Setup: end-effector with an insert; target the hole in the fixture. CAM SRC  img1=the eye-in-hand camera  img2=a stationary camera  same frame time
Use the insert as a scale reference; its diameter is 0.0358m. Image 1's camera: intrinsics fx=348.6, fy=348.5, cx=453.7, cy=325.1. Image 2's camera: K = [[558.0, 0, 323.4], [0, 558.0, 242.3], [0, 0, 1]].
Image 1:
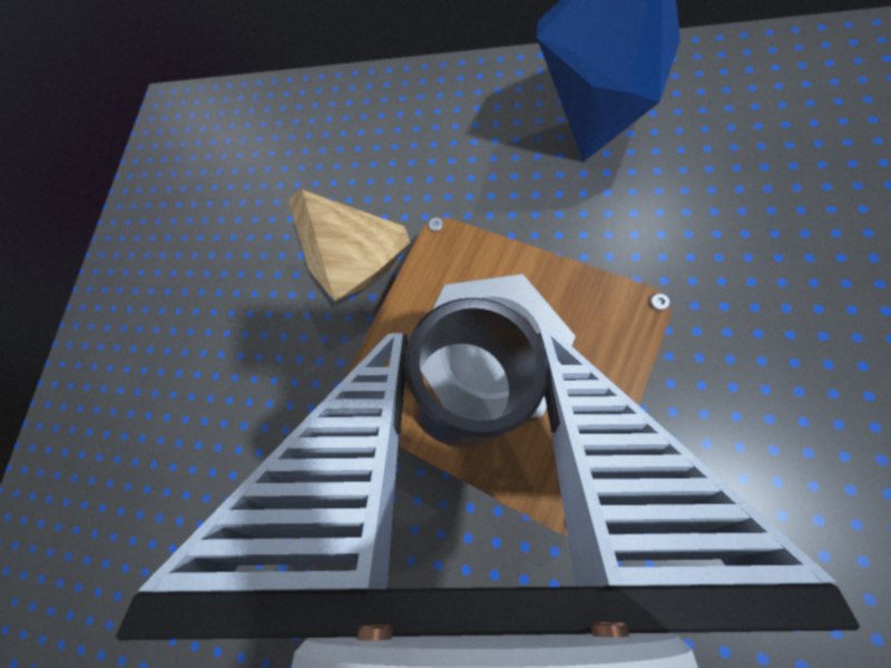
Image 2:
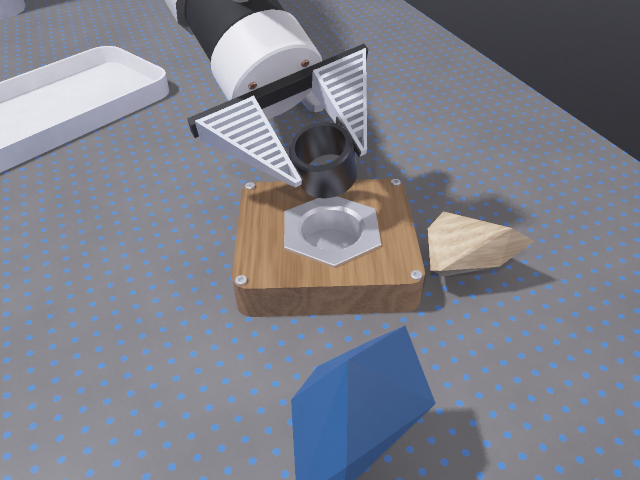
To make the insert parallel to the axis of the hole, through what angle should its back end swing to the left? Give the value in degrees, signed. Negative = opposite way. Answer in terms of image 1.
16.3
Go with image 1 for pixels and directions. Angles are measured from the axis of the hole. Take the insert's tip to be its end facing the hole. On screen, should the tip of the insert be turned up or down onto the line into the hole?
up
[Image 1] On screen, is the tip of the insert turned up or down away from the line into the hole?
down
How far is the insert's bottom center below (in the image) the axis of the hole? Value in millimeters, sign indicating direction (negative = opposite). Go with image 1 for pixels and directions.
17.9
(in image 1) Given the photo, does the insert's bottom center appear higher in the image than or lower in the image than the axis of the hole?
Lower
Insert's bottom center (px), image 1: [463, 386]
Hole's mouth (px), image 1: [490, 345]
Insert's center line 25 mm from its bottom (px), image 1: [478, 361]
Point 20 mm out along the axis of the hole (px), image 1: [486, 333]
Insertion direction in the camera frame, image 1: [0.17, 0.25, 0.95]
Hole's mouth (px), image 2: [331, 226]
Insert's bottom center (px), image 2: [327, 173]
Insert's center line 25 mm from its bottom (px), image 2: [320, 145]
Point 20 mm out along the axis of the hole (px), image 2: [331, 200]
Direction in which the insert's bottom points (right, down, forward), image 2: [0.17, 0.51, 0.84]
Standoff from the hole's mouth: 25.0 mm
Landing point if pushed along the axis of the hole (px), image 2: [327, 206]
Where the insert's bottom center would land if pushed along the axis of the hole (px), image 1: [472, 392]
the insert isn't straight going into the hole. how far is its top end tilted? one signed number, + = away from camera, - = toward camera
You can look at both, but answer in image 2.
-16.3°
